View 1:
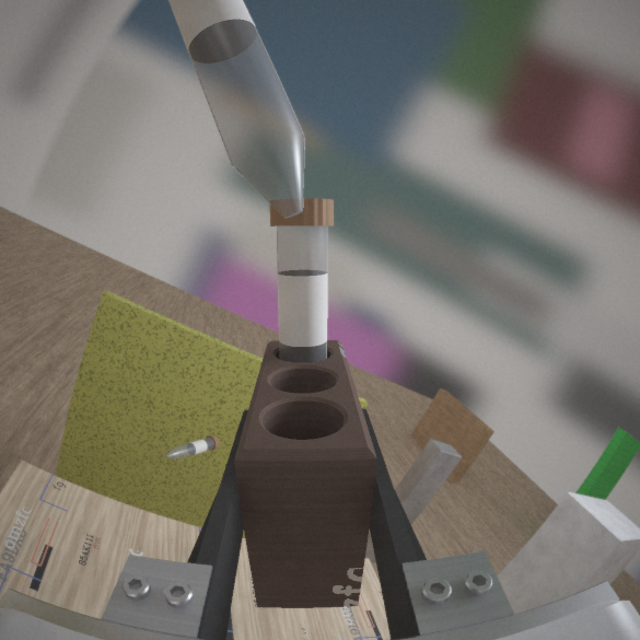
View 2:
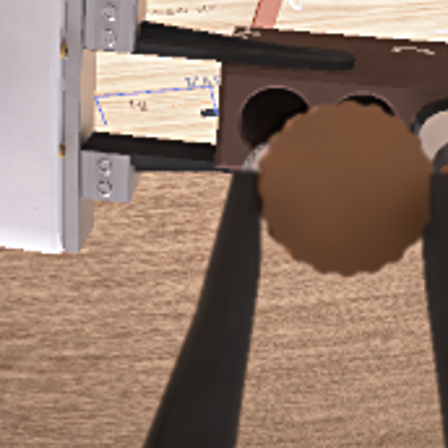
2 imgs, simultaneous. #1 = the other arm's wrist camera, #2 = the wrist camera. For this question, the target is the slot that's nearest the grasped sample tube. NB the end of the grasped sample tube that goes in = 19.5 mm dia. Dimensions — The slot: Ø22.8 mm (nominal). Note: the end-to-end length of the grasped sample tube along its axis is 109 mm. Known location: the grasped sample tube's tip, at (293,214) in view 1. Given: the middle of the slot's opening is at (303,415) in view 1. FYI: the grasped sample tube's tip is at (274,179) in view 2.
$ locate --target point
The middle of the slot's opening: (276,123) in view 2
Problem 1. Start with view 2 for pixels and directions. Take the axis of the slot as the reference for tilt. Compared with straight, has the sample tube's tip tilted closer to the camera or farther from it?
Farther from the camera.

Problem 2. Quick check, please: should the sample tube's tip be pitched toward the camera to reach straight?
Yes

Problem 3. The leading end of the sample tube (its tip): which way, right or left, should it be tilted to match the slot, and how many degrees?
Right, 5°

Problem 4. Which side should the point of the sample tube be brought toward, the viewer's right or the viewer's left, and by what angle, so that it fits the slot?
The viewer's right, 5°

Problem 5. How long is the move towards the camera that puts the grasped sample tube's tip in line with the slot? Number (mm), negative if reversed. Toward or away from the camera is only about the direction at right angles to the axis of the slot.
-2

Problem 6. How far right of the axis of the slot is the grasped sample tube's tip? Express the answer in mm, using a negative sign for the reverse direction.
1
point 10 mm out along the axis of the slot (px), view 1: (302,383)
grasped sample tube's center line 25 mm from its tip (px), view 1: (258,126)
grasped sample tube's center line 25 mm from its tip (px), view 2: (284,180)
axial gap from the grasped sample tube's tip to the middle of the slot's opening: 54 mm
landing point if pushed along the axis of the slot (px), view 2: (279,117)
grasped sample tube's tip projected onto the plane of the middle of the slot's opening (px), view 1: (297,414)

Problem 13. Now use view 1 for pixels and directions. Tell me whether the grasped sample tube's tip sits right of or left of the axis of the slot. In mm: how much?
2 mm left

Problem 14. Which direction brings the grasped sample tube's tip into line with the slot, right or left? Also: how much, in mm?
2 mm right
